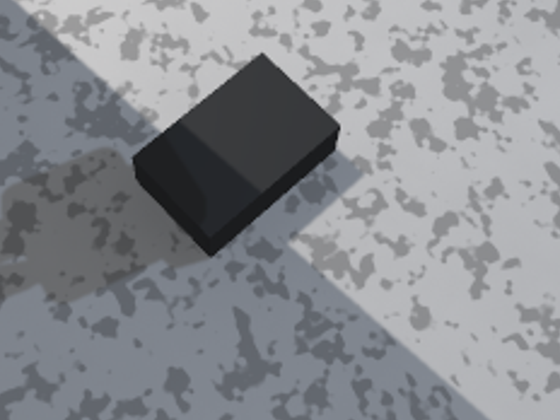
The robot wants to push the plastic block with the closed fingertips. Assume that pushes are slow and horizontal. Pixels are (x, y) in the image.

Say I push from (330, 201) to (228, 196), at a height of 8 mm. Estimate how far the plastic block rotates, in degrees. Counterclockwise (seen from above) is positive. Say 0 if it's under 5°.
-24
